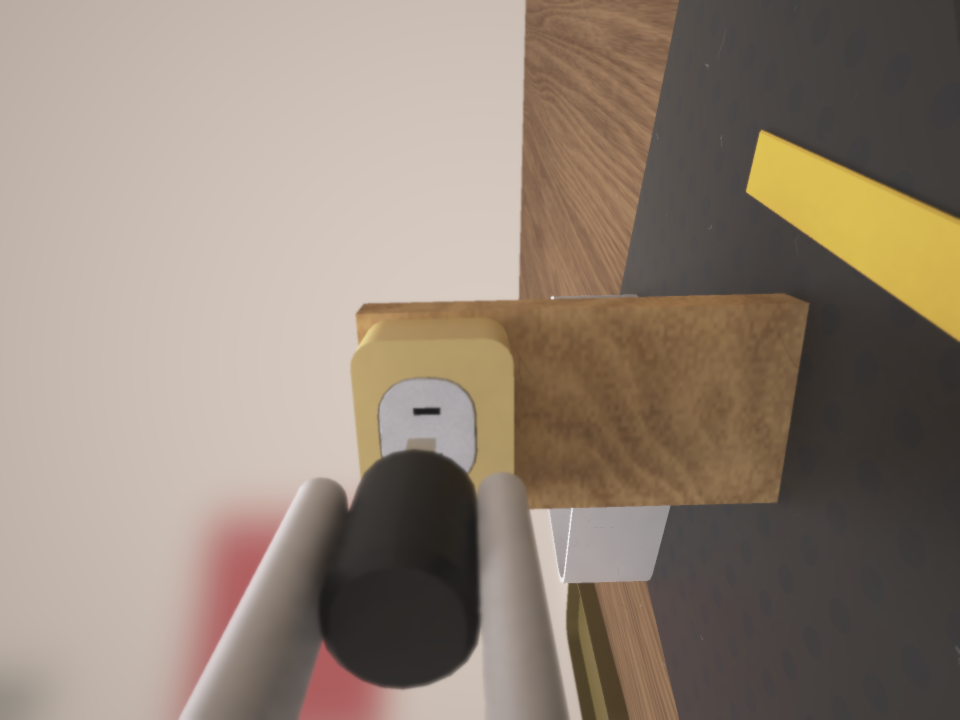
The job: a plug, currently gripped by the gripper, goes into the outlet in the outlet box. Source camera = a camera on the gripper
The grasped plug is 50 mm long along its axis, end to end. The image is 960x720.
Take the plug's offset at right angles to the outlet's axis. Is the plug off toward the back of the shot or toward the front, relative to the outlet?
Toward the back
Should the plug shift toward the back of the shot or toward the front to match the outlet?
Toward the front
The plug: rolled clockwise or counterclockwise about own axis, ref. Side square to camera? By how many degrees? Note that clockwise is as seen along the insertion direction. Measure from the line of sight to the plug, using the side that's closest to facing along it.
counterclockwise, 11°
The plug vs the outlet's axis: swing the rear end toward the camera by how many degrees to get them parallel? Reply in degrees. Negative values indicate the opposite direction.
0
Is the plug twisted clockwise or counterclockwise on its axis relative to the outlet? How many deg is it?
0°
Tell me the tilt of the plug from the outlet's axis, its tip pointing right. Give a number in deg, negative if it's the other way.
0
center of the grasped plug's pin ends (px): (423, 465)
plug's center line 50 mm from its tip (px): (398, 629)
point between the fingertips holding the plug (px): (413, 517)
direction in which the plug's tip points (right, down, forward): [-0.02, -0.31, 0.95]
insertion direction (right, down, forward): [-0.02, -0.31, 0.95]
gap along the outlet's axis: 14.4 mm
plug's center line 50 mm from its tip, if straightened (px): (398, 629)
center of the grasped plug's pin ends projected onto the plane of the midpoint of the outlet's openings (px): (427, 438)
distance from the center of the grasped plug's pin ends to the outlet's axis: 1.0 mm
